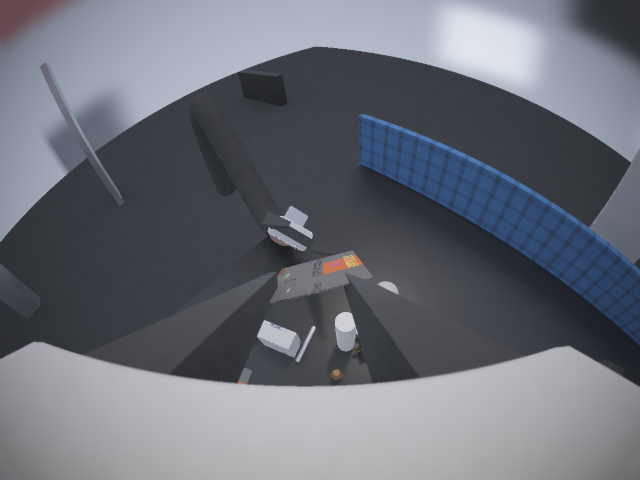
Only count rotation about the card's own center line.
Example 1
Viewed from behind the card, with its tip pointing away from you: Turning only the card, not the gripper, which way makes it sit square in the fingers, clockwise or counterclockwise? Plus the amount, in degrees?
13.9° clockwise
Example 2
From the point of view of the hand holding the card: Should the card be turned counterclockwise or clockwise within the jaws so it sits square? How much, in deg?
13.9° clockwise
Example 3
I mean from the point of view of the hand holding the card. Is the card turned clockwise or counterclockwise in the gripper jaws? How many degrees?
13.9° counterclockwise
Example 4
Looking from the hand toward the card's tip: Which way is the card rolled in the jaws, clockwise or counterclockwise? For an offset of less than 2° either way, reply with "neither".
Counterclockwise
